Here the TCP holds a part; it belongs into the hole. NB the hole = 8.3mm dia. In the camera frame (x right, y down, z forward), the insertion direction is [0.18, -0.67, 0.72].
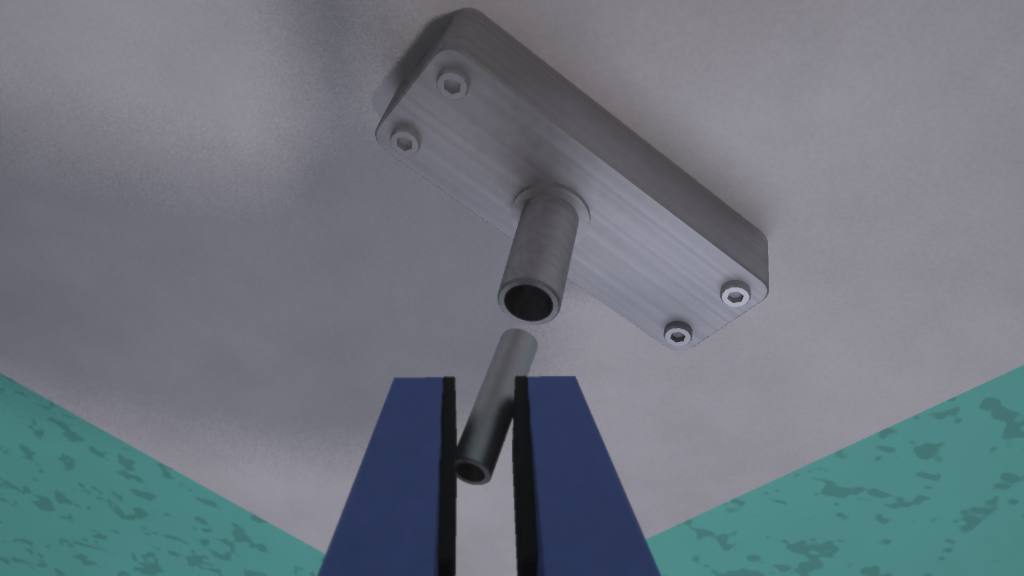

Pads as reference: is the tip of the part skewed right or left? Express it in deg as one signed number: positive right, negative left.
18
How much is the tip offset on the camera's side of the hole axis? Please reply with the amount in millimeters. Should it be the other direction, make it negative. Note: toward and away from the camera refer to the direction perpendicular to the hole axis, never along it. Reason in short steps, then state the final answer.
Tip at x=519, y=342, hole at x=528, y=303
Gap along the axis ≈ 8.4 mm
Pushed straight in, it lands at x=528, y=306
Its miss has a component of 3.0 px away from the camera
Scale that way ≈ 4.28 px/mm
Offset = 3.0 / 4.28 = 0.7 mm
Answer: -0.7
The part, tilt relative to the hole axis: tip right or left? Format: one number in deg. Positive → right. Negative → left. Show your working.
Tip at x=519, y=342
20 mm back along its center line: x=482, y=439
If it were straight, that would be at x=494, y=440
The difference has a component of 11.9 px left
At about 6.93 px/mm, that's 11.9 / 6.93 = 1.7 mm
Its back end leans asin(1.7 / 20) = 5° that way, so its tip points right
Answer: 5
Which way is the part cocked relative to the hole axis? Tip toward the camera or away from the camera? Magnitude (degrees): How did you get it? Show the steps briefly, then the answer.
Tip at x=519, y=342
20 mm back along its center line: x=482, y=439
If it were straight, that would be at x=494, y=440
The difference has a component of 2.0 px away from the camera
At about 4.2 px/mm, that's 2.0 / 4.2 = 0.5 mm
Its back end leans asin(0.5 / 20) = 1° that way, so its tip points toward the camera
Answer: 1 degree toward
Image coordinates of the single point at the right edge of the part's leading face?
x=537, y=348
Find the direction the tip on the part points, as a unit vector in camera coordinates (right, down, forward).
[0.27, -0.66, 0.70]
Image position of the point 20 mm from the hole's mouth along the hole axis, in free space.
x=505, y=393
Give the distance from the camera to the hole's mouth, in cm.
15.1 cm
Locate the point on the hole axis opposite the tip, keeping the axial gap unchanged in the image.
x=519, y=339
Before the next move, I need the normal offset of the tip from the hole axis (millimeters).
0.7
